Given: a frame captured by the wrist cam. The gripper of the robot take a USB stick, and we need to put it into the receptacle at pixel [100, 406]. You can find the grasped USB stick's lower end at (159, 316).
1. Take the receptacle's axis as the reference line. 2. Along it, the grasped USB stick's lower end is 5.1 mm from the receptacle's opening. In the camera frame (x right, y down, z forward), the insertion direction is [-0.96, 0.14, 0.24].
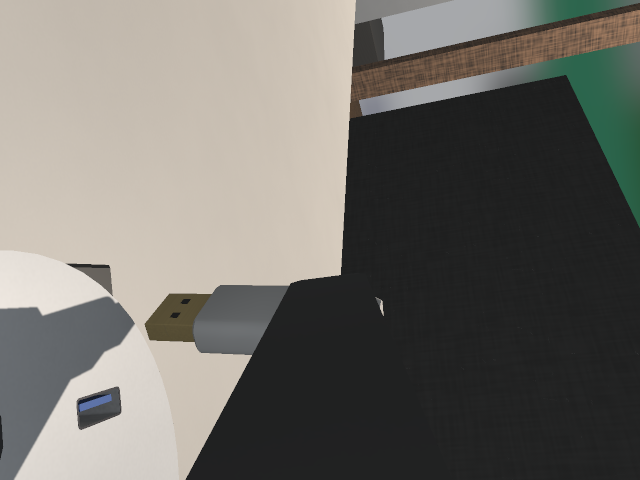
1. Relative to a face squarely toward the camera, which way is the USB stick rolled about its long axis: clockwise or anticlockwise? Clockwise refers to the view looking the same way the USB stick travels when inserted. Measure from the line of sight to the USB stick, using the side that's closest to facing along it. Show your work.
Across its leading end, its midline runs from (156, 307) to (161, 324)
Square to the camera, that would run from (159, 305) to (158, 326)
So it's rolled about 36° anticlockwise
Answer: Anticlockwise

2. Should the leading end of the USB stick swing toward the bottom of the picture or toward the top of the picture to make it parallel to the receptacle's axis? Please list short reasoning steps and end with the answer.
Leading end at (159, 316)
20 mm back along its center line: (244, 318)
If it were straight, that would be at (243, 305)
The difference has a component of 12.8 px toward the bottom of the picture
At about 4.74 px/mm, that's 12.8 / 4.74 = 2.7 mm
Its tail end leans asin(2.7 / 20) = 8° that way, so its leading end points toward the top of the picture
Answer: Down

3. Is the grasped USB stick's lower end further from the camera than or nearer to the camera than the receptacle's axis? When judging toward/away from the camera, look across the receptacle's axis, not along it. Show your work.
Leading end at (159, 316), receptacle at (100, 406)
Gap along the axis ≈ 5.1 mm
Pushed straight in, it lands at (138, 318)
Its miss has a component of 42.3 px further from the camera
Scale that way ≈ 2.9 px/mm
Offset = 42.3 / 2.9 = 14.6 mm
Answer: Further

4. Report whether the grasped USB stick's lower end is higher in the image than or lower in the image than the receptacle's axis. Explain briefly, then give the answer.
Leading end at (159, 316), receptacle at (100, 406)
Gap along the axis ≈ 5.1 mm
Pushed straight in, it lands at (138, 318)
Its miss has a component of 83.4 px toward the top of the picture
Scale that way ≈ 4.9 px/mm
Offset = 83.4 / 4.9 = 17.0 mm
Answer: Higher

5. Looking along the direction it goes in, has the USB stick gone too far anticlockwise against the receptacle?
Yes

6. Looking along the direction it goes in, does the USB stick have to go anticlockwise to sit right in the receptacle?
No

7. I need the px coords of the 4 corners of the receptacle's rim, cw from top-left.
(77, 400), (118, 388), (120, 412), (79, 428)

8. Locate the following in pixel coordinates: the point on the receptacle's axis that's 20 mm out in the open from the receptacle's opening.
(194, 398)

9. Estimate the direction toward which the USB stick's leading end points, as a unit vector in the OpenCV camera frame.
[-0.97, 0.01, 0.24]
